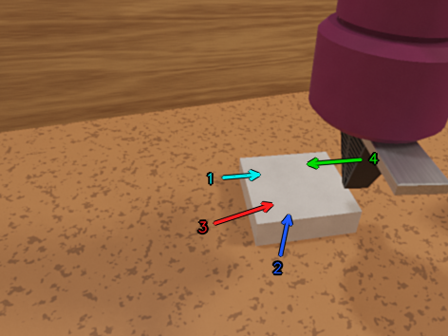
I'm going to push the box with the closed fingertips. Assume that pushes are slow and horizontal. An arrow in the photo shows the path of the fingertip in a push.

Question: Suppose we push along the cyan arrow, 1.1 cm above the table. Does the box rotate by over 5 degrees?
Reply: Yes.
